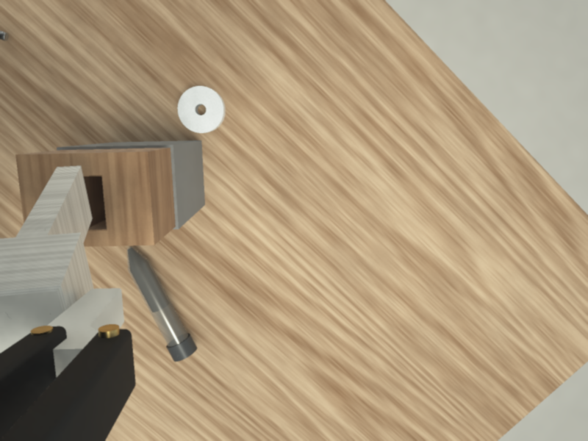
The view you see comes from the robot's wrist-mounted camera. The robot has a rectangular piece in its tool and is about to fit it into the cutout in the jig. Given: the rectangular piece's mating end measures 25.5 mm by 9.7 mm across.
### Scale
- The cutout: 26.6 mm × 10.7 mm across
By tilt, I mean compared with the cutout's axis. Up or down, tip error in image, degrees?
Up 21°
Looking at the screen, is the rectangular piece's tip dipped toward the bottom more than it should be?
No
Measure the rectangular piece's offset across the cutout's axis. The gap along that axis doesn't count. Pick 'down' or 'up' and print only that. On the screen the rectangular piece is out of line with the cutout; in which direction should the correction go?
down
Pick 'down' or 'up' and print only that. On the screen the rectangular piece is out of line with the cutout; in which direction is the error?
up
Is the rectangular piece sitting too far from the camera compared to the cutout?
No
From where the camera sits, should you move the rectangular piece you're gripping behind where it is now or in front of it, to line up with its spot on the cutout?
Behind
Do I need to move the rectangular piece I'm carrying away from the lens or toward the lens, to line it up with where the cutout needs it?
I need to move it away from the lens.
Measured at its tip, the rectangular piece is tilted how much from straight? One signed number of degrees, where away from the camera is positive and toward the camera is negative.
+3°
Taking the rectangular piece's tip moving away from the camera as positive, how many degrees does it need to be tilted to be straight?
-3°
